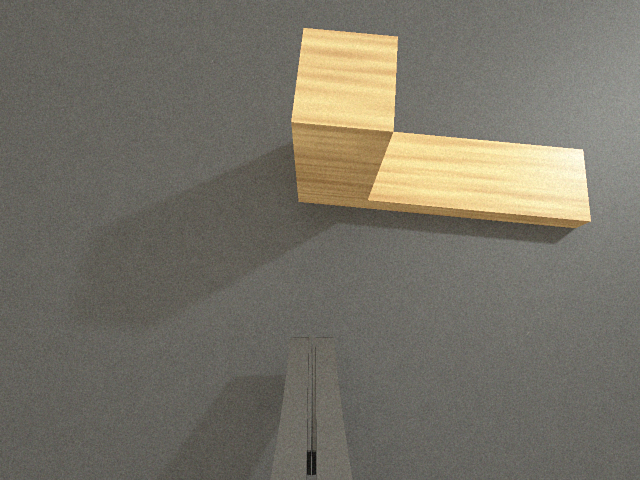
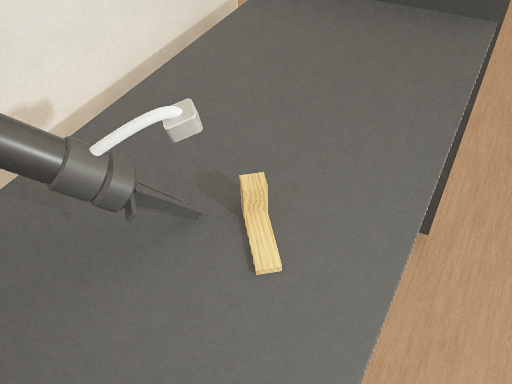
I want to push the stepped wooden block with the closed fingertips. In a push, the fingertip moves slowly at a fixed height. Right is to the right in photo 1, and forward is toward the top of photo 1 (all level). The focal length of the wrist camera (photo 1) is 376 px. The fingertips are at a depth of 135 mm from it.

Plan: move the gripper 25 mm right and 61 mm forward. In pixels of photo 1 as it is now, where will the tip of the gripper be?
(373, 189)

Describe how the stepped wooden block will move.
It slides along with almost no turn.

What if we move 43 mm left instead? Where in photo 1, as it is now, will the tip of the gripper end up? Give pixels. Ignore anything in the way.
(192, 346)
